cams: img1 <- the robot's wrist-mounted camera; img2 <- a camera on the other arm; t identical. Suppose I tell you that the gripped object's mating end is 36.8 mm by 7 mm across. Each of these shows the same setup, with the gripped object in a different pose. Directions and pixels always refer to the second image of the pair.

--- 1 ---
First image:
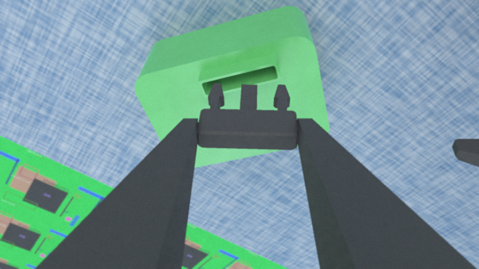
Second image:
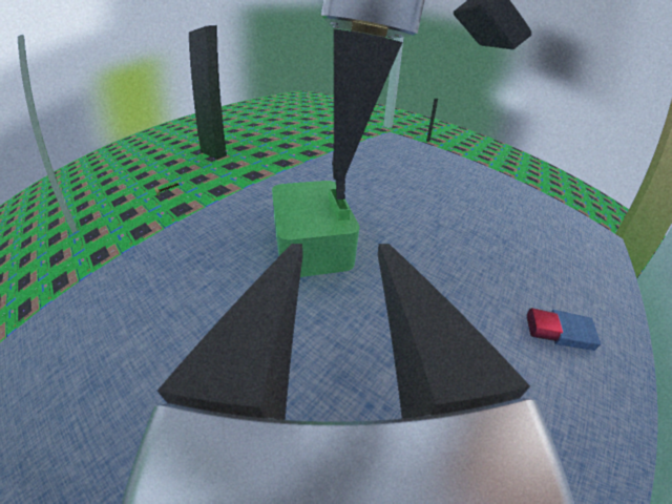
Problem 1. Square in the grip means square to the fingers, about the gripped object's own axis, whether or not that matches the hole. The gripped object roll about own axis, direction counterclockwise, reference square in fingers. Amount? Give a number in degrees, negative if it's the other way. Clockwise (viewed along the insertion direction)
1
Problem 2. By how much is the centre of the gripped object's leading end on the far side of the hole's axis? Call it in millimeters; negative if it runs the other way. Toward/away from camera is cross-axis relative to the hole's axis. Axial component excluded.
-4.8
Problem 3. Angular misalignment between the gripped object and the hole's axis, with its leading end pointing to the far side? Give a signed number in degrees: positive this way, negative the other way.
-1
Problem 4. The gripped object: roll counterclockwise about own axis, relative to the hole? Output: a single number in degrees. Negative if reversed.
-16
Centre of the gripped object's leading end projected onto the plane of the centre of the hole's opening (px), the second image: (340, 201)

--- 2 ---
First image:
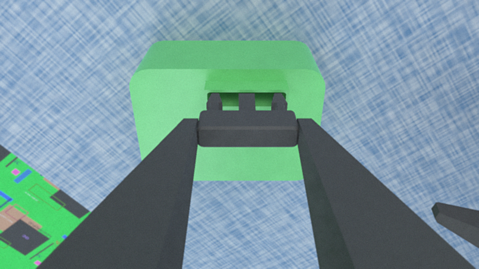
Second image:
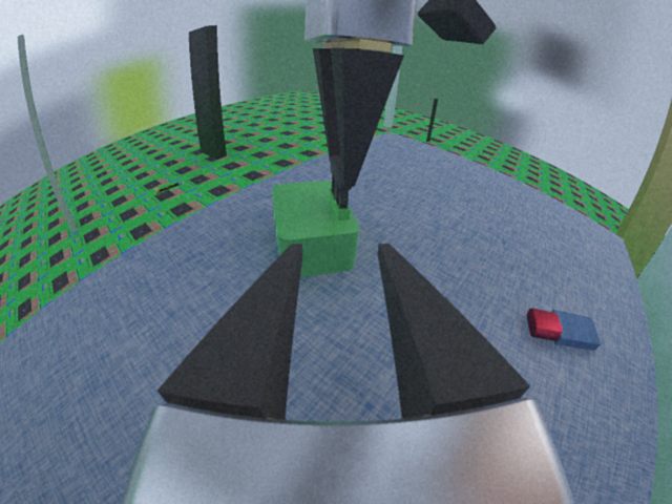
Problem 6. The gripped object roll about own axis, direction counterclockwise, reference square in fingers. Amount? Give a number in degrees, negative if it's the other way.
0
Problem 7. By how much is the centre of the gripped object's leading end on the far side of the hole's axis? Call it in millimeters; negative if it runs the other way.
0.0
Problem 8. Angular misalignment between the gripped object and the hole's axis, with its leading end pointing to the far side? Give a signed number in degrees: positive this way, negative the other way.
0
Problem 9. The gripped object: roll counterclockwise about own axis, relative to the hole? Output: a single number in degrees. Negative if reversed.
0
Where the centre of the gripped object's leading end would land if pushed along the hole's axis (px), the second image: (338, 198)

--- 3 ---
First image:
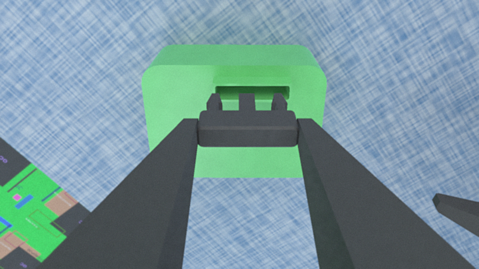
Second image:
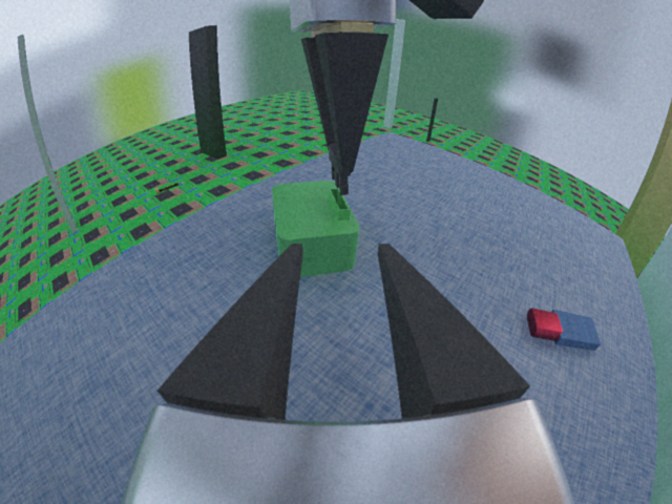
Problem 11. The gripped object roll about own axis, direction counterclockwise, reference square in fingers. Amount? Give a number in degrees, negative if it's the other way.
0
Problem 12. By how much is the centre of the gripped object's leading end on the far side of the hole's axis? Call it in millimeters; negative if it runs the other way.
3.2
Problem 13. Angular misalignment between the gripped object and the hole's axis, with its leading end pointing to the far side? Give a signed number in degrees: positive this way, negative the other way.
2
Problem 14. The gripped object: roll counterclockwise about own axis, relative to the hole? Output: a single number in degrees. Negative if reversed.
0
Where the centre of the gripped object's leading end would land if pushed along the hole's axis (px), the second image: (338, 196)

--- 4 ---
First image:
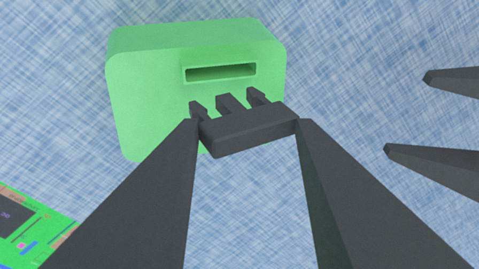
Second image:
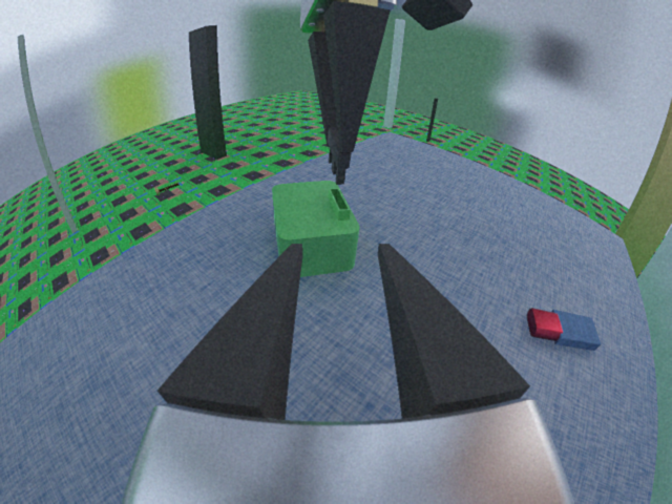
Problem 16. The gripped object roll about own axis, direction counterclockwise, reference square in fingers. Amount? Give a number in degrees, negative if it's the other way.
-1
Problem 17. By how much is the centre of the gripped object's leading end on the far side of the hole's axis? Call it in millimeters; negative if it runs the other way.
3.8
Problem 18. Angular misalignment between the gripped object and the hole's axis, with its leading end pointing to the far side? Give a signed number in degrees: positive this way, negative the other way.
14
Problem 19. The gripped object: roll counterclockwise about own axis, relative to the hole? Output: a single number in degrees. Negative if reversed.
0
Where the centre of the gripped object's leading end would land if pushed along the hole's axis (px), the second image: (334, 196)

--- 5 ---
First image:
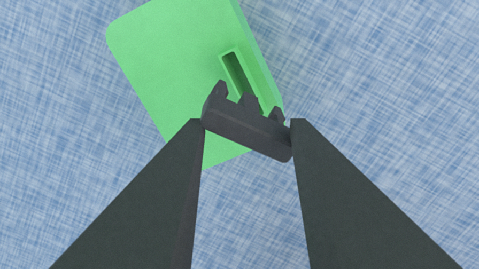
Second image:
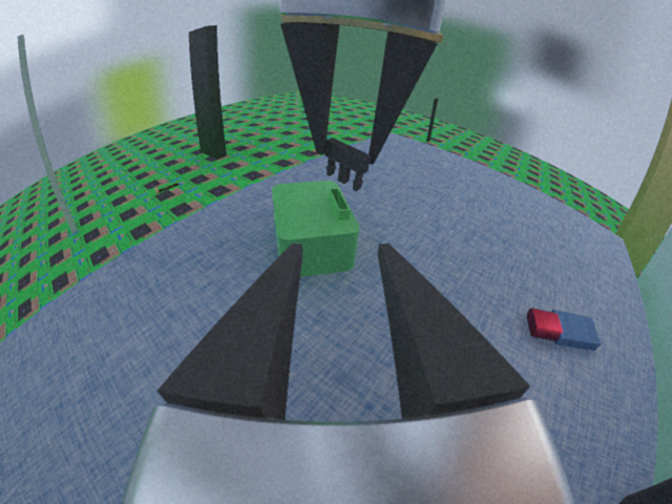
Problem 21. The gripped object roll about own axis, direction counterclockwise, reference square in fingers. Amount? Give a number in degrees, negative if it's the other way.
-28
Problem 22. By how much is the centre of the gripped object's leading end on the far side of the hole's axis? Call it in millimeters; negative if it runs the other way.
-1.8
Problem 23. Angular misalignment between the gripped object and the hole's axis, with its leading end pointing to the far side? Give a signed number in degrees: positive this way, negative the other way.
10
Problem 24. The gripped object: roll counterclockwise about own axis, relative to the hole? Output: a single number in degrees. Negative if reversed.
36
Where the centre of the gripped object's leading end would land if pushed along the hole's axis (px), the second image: (341, 199)
